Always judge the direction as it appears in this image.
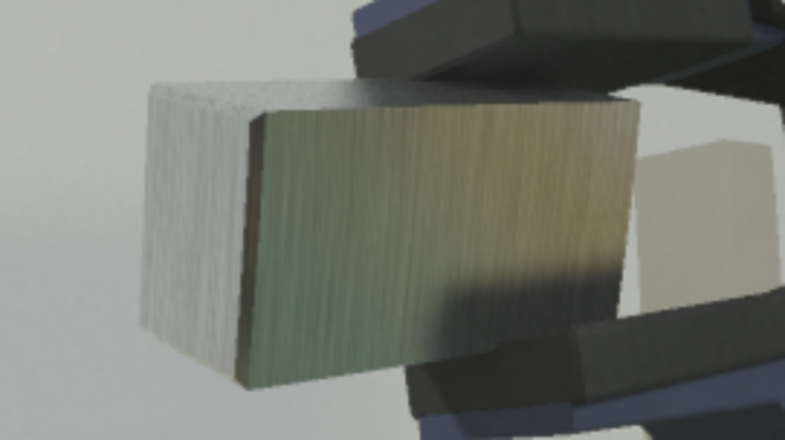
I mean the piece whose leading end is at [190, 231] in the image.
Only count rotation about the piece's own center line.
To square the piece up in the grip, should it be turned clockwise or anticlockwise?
anticlockwise

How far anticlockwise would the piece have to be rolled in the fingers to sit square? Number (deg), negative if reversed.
22

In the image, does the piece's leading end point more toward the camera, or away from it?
toward
